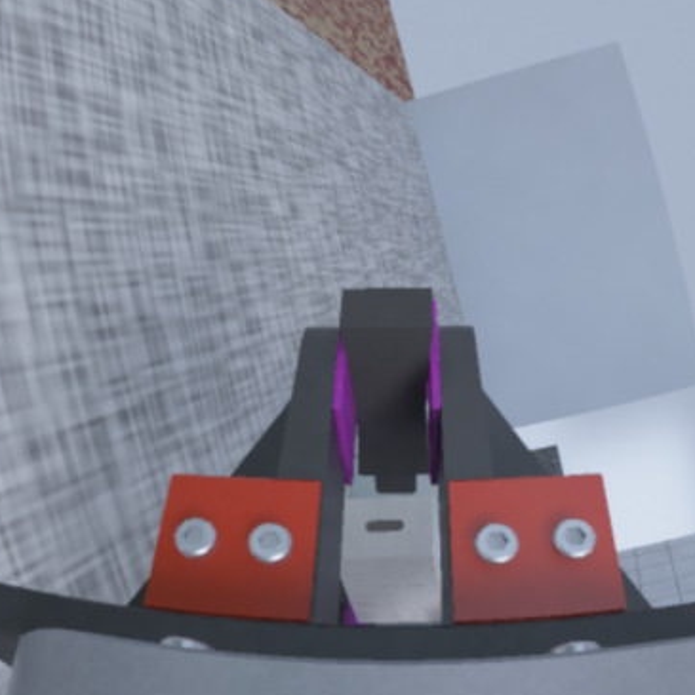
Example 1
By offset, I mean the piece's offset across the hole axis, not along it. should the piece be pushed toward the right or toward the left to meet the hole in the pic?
toward the left
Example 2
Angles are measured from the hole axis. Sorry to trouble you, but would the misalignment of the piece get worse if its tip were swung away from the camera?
Yes
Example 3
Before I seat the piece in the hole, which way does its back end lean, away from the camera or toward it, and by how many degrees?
Toward the camera, by 11 degrees.
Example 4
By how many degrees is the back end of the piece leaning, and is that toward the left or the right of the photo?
4°, toward the right.
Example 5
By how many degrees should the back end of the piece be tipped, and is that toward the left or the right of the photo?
4°, toward the left.
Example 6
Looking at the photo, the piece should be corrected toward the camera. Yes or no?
No
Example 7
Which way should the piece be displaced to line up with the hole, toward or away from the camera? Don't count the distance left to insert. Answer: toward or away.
away
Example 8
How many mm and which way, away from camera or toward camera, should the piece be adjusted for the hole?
5.4 mm away from the camera.
